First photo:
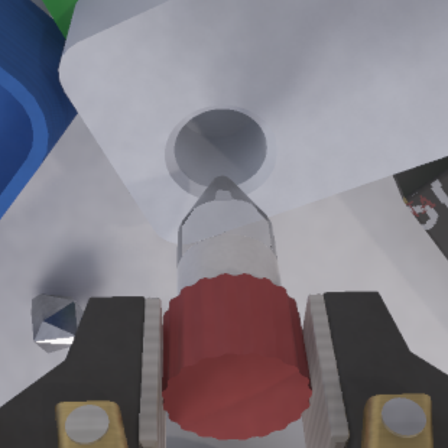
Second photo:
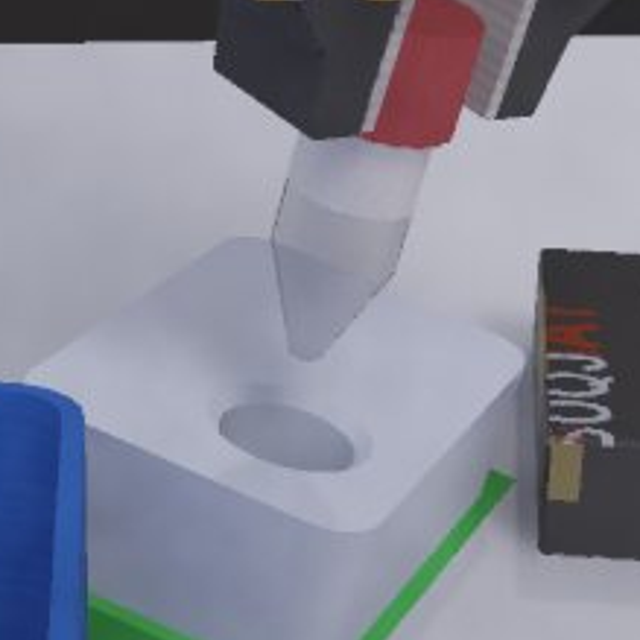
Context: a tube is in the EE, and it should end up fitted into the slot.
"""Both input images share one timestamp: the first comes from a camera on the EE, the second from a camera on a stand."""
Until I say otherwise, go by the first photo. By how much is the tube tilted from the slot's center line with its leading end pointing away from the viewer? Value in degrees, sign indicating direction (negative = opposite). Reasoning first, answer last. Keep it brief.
Leading end at (221, 184)
30 mm back along its center line: (230, 312)
If it were straight, that would be at (230, 312)
The difference has a component of 0.0 px away from the viewer
At about 4.74 px/mm, that's 0.0 / 4.74 = 0.0 mm
Its rear end leans asin(0.0 / 30) = 0° that way
Answer: 0
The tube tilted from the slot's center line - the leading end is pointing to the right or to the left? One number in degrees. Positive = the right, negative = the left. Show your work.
Leading end at (221, 184)
30 mm back along its center line: (230, 312)
If it were straight, that would be at (230, 312)
The difference has a component of 0.2 px to the right
At about 7.06 px/mm, that's 0.2 / 7.06 = 0.0 mm
Its rear end leans asin(0.0 / 30) = 0° that way
Answer: 0
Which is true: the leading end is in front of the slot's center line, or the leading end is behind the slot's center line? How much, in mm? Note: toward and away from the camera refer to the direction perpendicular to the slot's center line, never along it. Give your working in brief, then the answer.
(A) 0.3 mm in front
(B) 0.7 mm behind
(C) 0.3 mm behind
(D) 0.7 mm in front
The first photo: leading end at (221, 184), slot at (221, 156)
The second photo: leading end at (304, 353), slot at (290, 426)
Let g be the gap along the axis, d the offset away from the first photo's camera, and s the offset to the right in the first photo
s ≈ -0.2 mm
In the first photo it looks 4.9 mm out along the axis: 0.56 g + 0.83 d = 4.9
In the second photo it looks 8.9 mm out along the axis: 0.89 g - 0.27 d + 0.38 s = 8.9
Solving: g = 9.9 mm, d = -0.7 mm
Answer: D
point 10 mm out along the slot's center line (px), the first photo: (223, 189)
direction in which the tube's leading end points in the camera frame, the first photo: [-0.02, -0.73, 0.68]
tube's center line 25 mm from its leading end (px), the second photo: (358, 166)
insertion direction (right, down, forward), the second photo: [-0.28, 0.84, 0.46]
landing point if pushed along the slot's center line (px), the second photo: (284, 423)
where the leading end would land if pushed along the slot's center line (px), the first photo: (219, 152)
